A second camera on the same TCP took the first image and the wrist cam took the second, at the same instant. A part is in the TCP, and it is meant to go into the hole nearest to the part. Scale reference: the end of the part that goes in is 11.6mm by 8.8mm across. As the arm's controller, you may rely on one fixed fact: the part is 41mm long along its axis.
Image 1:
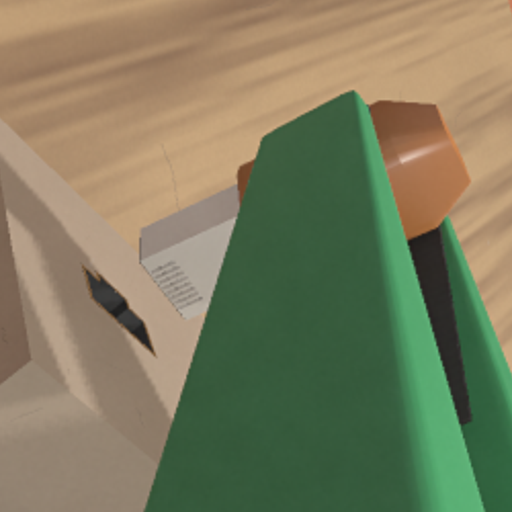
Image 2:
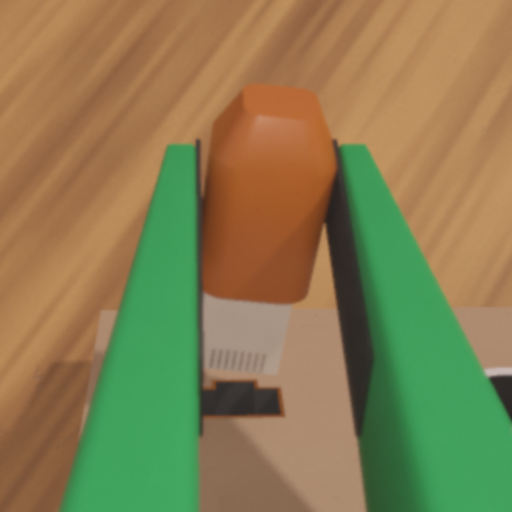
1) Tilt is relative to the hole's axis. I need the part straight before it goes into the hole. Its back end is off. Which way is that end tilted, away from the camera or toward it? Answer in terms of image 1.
Toward the camera.

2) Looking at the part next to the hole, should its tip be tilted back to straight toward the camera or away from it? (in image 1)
Its tip should be tilted back toward the camera.

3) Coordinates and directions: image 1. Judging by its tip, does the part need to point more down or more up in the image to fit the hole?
down

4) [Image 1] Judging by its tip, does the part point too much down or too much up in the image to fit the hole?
up

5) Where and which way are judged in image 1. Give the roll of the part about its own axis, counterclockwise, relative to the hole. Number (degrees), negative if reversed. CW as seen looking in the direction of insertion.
0

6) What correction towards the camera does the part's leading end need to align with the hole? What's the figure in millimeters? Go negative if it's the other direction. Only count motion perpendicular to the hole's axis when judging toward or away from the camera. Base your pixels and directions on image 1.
-0.1
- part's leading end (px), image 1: [161, 275]
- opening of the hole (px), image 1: [119, 311]
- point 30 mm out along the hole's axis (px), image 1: [299, 168]
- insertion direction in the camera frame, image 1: [-0.78, 0.62, 0.08]
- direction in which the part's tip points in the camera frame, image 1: [-0.89, 0.40, 0.21]
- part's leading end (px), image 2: [234, 356]
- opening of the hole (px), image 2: [236, 402]
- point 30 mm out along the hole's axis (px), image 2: [237, 206]
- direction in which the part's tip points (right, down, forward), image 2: [-0.11, 0.81, 0.57]
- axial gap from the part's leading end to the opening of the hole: 7.4 mm
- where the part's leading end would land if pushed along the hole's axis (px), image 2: [234, 402]
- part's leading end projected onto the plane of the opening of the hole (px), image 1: [118, 310]
